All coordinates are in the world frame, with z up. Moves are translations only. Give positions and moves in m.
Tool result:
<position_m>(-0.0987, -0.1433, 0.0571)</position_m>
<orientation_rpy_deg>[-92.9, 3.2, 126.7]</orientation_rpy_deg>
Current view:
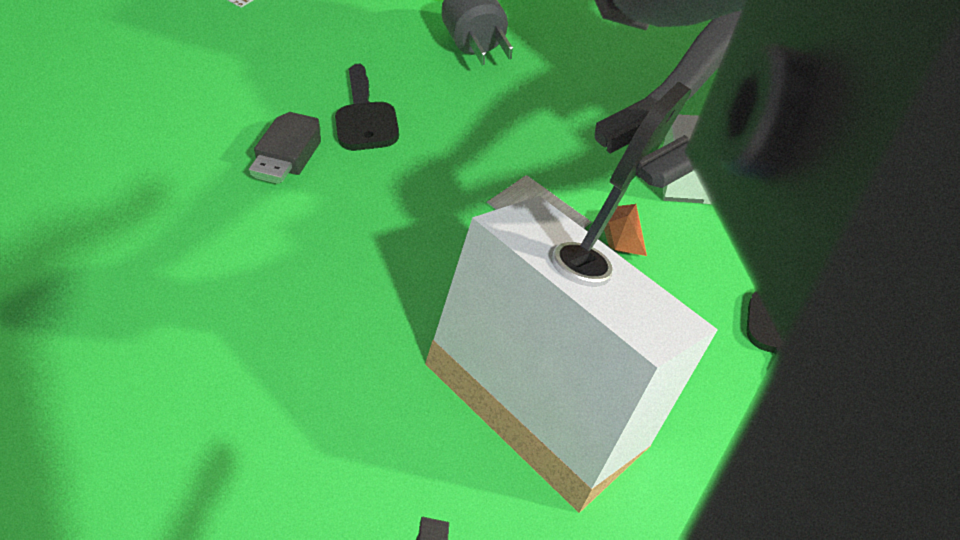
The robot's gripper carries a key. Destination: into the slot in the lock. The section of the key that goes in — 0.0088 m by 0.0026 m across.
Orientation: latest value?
[-92.9, 3.2, 126.7]
